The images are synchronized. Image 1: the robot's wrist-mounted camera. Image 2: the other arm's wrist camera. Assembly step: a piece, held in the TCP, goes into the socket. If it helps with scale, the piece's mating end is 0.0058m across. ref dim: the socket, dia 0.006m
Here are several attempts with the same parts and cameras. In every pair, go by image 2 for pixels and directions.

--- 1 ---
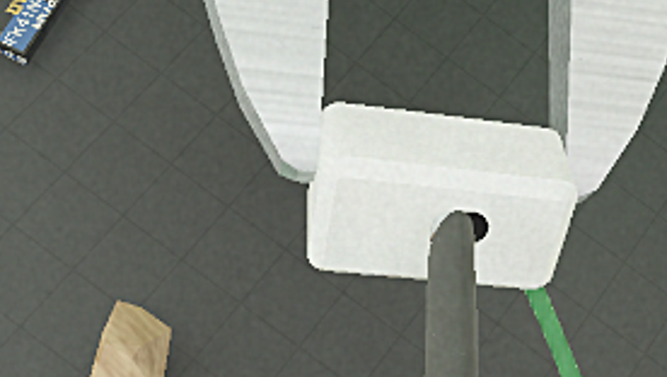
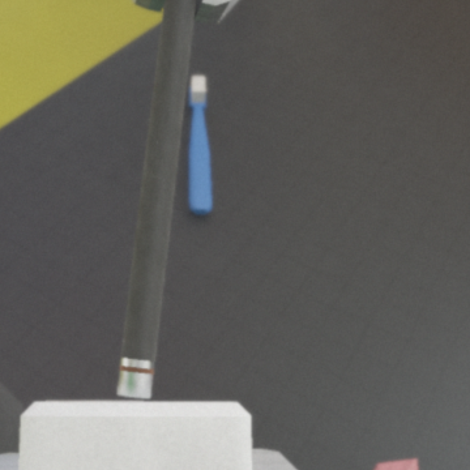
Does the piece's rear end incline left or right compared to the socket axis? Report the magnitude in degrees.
Right, 6 degrees

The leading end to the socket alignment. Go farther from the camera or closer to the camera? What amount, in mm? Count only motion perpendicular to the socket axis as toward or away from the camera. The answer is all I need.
Farther, 0.7 mm

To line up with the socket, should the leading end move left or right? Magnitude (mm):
Left, 2.7 mm
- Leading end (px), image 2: (133, 396)
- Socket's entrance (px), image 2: (117, 402)

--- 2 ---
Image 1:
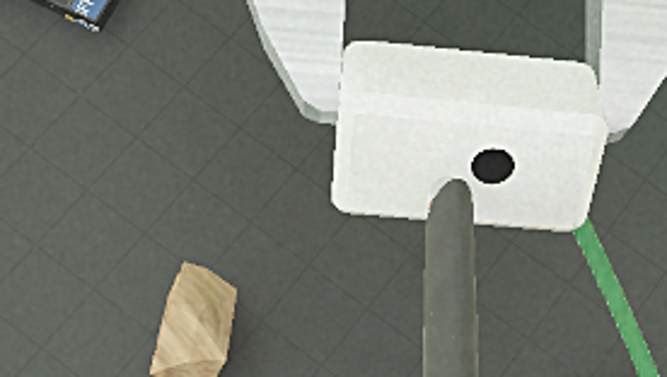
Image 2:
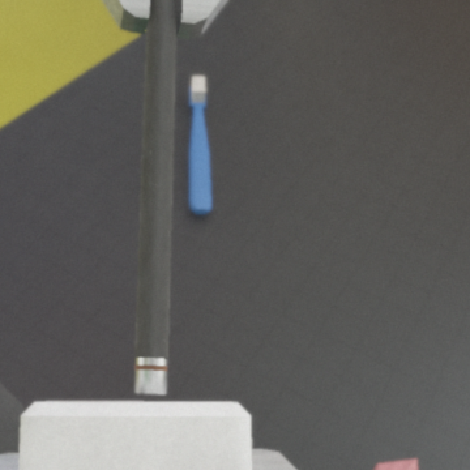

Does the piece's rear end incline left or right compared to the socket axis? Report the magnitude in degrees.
Right, 2 degrees

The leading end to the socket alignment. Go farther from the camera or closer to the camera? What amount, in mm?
Closer, 3.9 mm

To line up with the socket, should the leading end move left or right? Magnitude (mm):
Left, 5.8 mm
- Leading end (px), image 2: (150, 393)
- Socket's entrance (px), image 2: (117, 402)

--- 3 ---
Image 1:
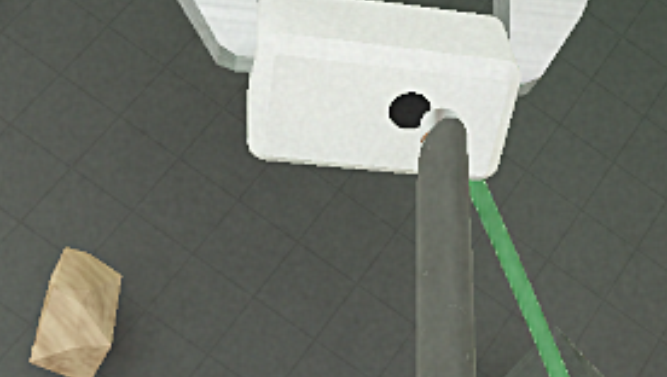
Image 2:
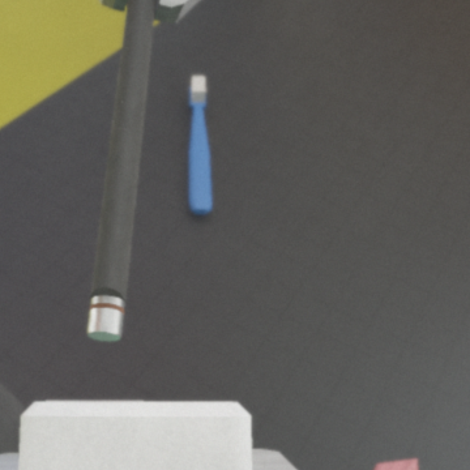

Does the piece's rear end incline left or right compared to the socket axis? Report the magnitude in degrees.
Right, 5 degrees

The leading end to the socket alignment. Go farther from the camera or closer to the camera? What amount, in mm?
Farther, 4.7 mm

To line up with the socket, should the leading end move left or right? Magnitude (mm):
Right, 2.5 mm
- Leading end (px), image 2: (104, 336)
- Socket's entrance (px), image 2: (117, 402)

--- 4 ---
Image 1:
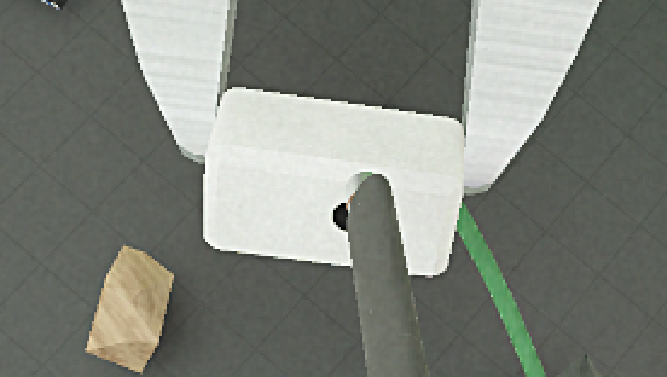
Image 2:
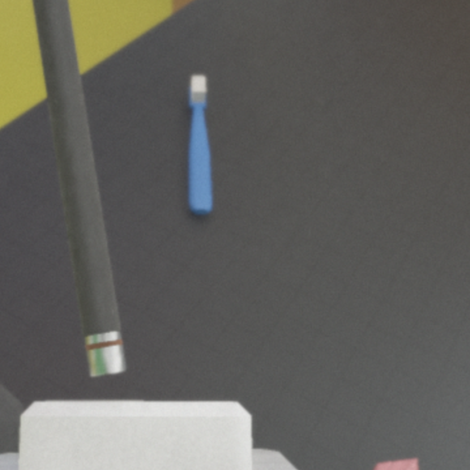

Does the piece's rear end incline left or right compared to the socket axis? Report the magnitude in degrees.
Left, 10 degrees

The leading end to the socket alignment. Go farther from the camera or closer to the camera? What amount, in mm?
Farther, 9.7 mm

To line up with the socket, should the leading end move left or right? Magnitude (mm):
Right, 1.6 mm
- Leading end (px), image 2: (108, 373)
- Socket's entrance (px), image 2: (117, 402)

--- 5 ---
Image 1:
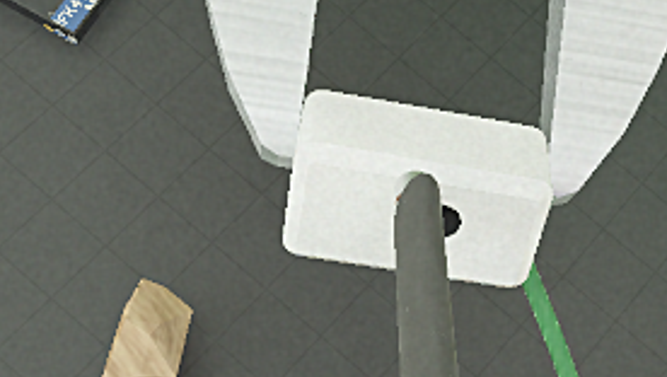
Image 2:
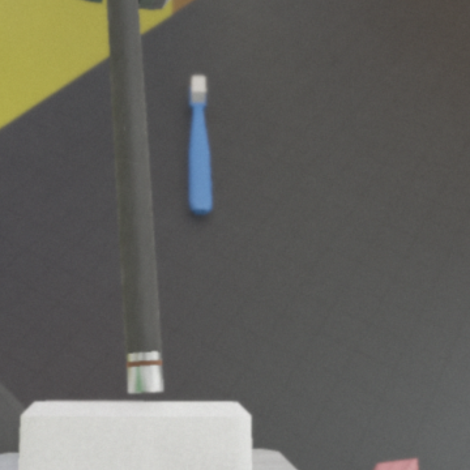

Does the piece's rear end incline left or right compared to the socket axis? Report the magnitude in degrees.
Left, 4 degrees

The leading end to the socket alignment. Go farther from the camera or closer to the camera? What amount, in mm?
Farther, 6.6 mm

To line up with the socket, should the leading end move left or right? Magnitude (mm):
Left, 4.7 mm
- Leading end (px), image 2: (145, 392)
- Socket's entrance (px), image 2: (117, 402)
